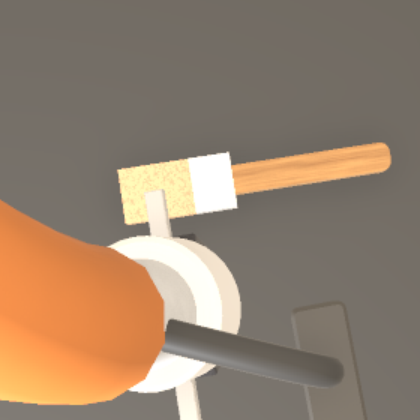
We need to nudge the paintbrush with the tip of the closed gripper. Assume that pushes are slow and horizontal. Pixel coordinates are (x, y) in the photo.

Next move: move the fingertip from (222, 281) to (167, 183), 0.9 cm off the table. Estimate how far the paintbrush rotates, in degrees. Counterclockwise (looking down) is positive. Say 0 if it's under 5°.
-19

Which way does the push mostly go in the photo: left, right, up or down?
up
